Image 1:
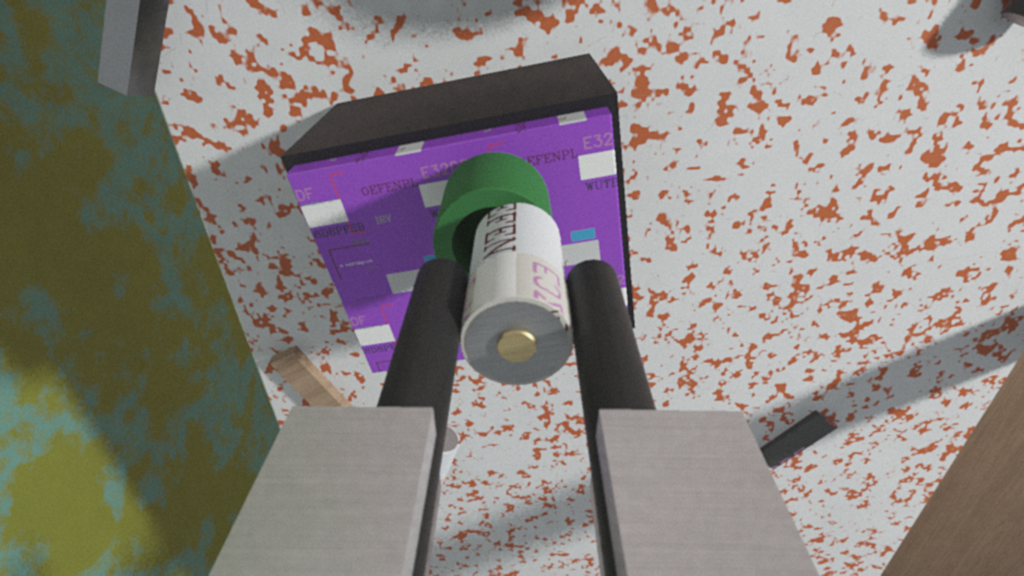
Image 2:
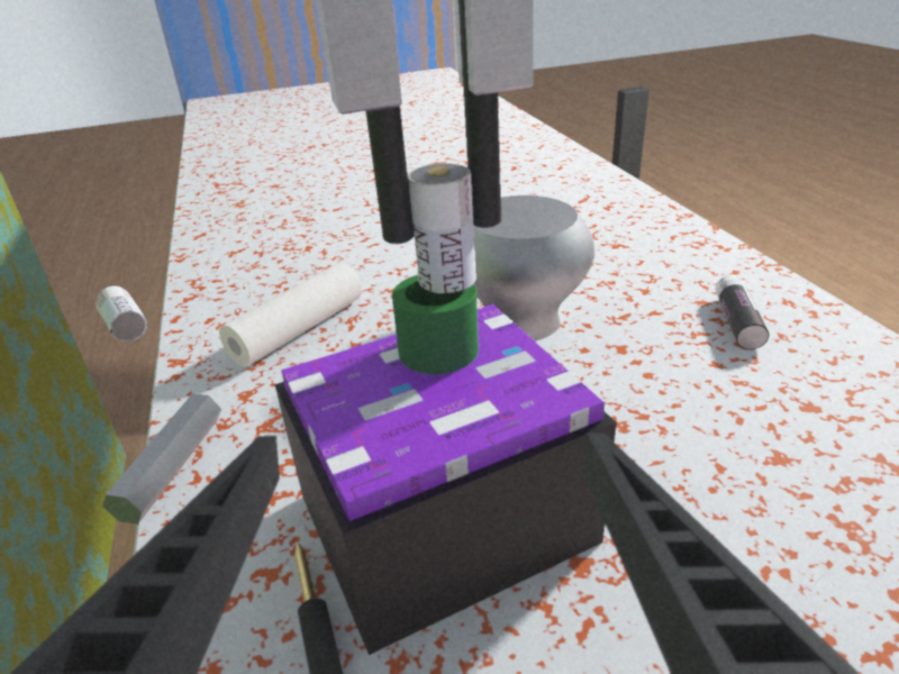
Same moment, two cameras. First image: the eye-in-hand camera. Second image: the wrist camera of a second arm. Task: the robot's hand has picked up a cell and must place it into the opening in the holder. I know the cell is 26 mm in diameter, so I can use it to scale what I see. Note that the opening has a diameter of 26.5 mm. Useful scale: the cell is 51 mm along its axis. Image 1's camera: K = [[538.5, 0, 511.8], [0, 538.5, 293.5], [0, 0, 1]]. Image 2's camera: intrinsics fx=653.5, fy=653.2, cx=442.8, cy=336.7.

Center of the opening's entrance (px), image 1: (494, 245)
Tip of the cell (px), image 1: (517, 241)
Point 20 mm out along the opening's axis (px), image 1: (492, 279)
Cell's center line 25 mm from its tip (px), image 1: (517, 285)
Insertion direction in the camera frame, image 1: [0.00, -0.55, 0.84]
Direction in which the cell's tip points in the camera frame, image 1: [0.01, -0.55, 0.84]
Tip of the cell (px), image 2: (447, 279)
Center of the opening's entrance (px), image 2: (434, 291)
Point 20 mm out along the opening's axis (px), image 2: (431, 250)
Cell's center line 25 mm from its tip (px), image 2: (443, 228)
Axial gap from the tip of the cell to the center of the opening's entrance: 2.9 mm
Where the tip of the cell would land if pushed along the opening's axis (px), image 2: (447, 285)
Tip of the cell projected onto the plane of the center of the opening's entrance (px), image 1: (517, 237)
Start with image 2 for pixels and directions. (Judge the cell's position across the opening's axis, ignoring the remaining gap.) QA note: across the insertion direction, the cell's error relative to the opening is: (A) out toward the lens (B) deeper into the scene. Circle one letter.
B
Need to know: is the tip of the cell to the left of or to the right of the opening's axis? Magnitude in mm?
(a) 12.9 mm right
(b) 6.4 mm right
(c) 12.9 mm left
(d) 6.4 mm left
b
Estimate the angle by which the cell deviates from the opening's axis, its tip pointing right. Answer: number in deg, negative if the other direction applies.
1
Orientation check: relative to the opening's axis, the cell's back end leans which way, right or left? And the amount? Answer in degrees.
1 degree left
